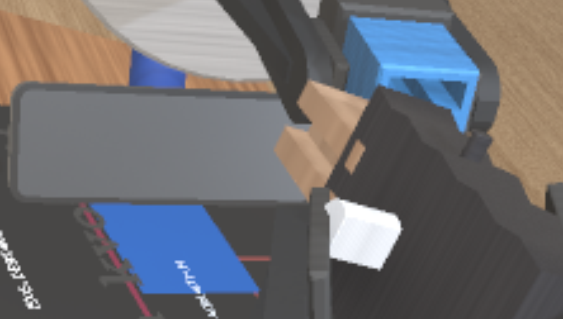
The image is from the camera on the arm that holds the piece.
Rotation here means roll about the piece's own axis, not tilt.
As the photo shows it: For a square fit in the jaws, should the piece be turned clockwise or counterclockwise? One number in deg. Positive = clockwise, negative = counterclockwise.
-29.4
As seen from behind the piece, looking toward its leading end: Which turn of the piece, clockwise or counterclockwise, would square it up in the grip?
Counterclockwise
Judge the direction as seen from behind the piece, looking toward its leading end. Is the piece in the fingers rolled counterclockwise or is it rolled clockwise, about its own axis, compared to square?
Clockwise
